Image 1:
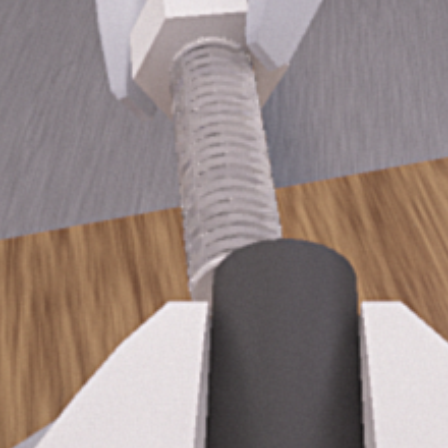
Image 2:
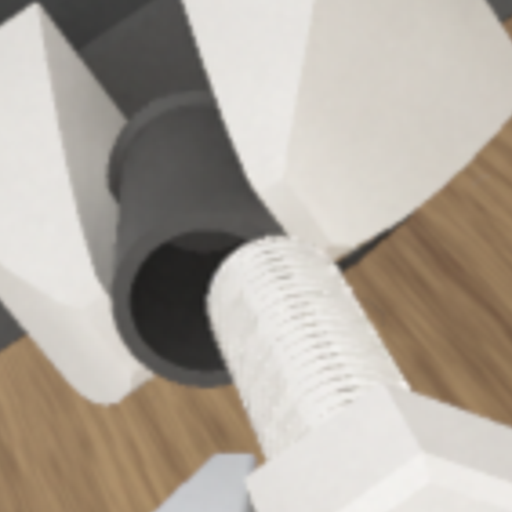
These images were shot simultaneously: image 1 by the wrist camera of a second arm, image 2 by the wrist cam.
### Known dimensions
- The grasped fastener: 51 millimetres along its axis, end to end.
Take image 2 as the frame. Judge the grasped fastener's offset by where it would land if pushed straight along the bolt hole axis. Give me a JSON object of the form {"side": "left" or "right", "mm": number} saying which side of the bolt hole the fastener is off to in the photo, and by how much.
{"side": "right", "mm": 5.8}
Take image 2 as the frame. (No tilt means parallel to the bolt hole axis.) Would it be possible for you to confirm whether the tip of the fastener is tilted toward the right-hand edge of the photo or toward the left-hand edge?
It is tilted toward the left-hand edge.
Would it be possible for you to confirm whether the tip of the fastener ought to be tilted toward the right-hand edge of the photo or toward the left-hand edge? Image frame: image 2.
It ought to be tilted toward the right-hand edge.
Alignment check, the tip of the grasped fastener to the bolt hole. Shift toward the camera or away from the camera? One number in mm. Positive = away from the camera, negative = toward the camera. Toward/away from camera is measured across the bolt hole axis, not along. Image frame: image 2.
0.2
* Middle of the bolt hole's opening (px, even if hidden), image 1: [284, 283]
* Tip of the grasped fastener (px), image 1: [240, 291]
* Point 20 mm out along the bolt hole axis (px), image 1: [284, 151]
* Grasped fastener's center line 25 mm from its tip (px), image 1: [221, 144]
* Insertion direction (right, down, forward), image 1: [0.00, 0.85, -0.53]
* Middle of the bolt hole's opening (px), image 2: [207, 301]
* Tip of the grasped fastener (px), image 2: [275, 298]
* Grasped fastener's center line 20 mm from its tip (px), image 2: [326, 400]
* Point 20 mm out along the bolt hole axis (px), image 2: [209, 407]
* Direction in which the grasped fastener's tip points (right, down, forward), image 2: [-0.24, -0.37, 0.90]
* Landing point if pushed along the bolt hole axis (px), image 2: [274, 294]
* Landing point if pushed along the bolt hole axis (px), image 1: [240, 298]
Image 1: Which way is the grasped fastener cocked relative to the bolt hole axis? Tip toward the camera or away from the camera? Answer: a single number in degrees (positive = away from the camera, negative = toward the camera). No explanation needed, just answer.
-5
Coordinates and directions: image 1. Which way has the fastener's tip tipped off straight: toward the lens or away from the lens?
Toward the lens, by 5°.
